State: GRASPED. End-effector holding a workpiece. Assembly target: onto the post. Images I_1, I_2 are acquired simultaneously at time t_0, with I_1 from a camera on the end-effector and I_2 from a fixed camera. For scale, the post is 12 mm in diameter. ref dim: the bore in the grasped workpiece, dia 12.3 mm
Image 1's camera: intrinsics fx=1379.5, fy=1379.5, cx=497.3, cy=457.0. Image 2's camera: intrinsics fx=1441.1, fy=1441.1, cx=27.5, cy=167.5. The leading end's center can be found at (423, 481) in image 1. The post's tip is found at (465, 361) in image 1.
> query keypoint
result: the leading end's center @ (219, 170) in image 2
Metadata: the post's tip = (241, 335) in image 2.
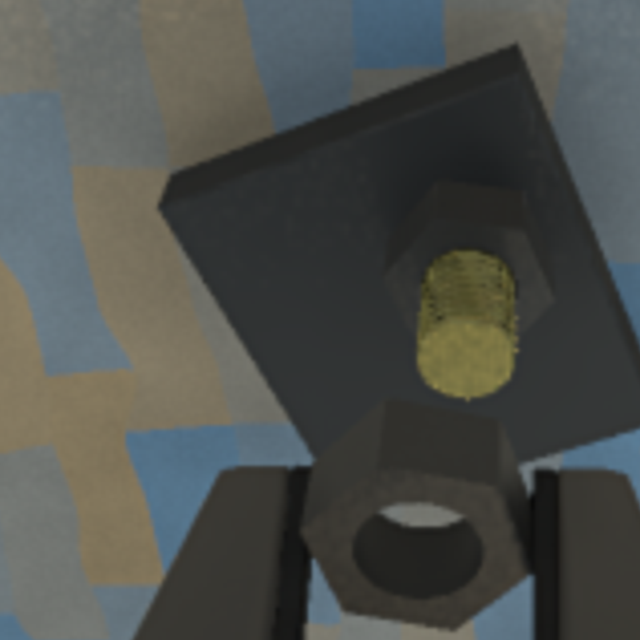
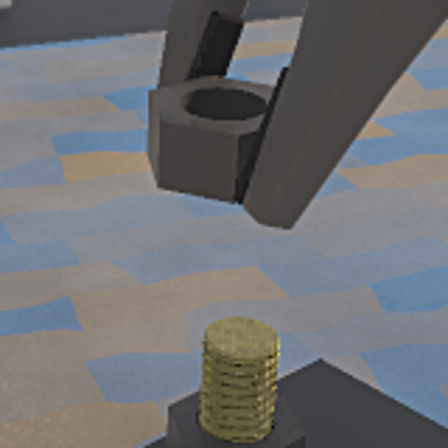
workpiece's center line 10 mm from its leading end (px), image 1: (418, 551)
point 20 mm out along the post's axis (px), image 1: (460, 469)
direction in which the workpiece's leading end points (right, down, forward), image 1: [0.01, -0.64, 0.77]
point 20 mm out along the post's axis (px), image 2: (250, 218)
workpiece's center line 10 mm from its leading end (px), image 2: (223, 105)
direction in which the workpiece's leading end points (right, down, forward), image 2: [0.00, 0.91, 0.42]
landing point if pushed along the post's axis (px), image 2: (208, 352)
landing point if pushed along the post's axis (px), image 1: (437, 312)
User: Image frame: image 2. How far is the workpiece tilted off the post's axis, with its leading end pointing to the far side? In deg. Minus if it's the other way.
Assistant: 0
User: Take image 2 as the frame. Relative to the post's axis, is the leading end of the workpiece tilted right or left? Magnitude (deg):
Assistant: 0 deg
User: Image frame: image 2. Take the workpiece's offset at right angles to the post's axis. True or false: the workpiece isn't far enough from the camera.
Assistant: True
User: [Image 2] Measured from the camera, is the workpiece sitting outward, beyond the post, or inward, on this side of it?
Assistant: Inward
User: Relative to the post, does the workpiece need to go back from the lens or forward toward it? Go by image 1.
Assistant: Back from the lens, 6.6 mm.
